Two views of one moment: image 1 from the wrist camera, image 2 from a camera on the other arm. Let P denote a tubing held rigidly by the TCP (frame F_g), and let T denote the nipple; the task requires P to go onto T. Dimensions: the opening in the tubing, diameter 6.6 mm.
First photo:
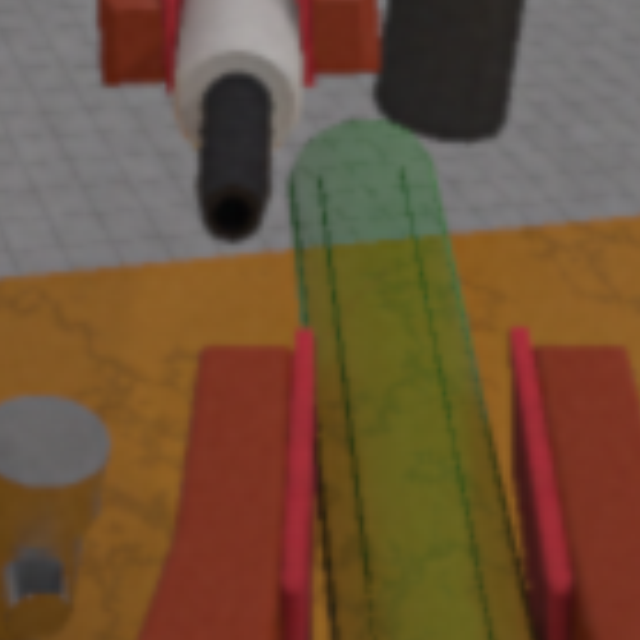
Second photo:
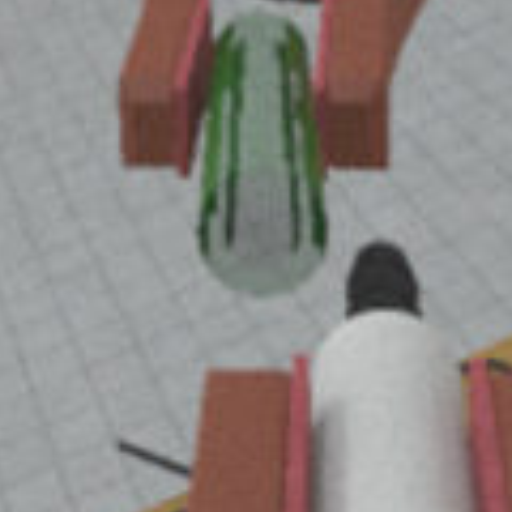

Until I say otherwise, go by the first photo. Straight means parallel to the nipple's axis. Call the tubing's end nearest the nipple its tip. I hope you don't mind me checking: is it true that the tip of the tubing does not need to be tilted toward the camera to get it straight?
Yes
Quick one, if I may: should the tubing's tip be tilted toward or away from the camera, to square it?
Away
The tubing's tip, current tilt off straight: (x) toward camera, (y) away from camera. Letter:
x
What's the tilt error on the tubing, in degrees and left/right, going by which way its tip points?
3° left
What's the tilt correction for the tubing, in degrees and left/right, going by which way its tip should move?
3° right
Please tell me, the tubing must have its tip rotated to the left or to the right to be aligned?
To the right.
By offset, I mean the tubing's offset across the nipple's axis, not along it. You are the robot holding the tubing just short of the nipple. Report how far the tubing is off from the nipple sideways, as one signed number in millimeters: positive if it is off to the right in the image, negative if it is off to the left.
+10.0 mm
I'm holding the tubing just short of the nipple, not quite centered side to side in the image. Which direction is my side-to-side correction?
Leftward.
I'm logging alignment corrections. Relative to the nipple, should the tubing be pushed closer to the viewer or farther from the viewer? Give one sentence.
It should be pushed farther from the viewer.
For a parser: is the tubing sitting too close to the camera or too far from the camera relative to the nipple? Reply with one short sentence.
It is too close to the camera.
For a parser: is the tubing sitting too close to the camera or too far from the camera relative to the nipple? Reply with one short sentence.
It is too close to the camera.
